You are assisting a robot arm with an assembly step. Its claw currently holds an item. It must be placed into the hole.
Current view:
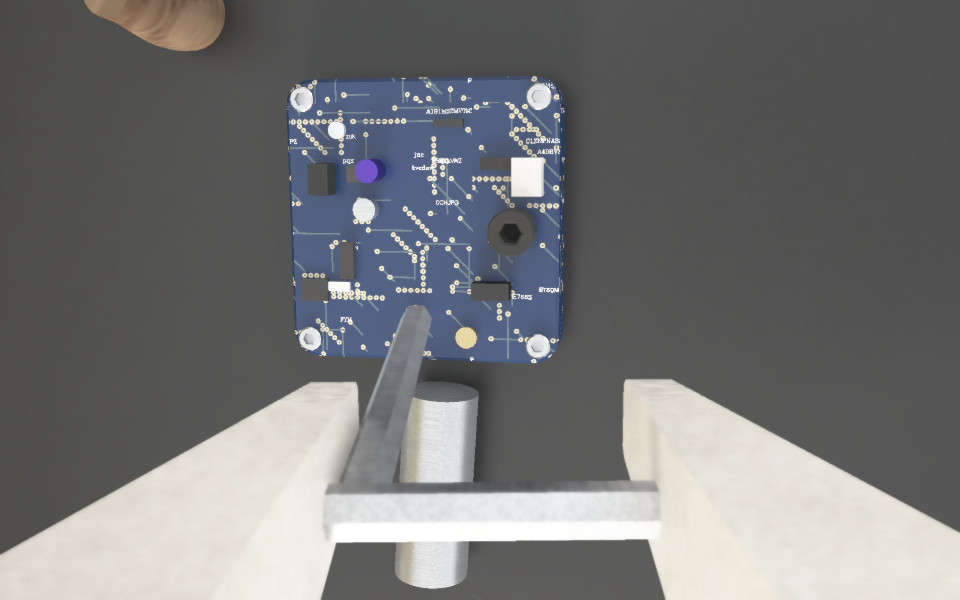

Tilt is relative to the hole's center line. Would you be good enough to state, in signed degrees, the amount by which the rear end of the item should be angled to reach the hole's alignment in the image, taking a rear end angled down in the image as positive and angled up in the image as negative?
-2°
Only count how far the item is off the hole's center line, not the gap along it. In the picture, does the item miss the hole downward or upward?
It misses downward in the picture.
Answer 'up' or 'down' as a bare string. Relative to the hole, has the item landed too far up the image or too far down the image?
down
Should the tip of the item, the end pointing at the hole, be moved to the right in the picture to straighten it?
Yes
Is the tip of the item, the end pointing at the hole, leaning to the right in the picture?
No
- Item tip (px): (416,318)
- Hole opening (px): (509,233)
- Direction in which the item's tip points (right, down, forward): [0.00, -0.20, 0.98]
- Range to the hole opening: 26.6 cm
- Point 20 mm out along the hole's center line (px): (497,241)
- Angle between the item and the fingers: 0°
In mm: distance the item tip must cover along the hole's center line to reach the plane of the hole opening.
Unclear from nearly end-on: about 67 to 94 mm. A look from the side would help.
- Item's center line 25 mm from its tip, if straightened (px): (376,347)
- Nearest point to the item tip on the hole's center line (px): (430,283)
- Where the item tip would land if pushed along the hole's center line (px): (500,257)
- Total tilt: 11°
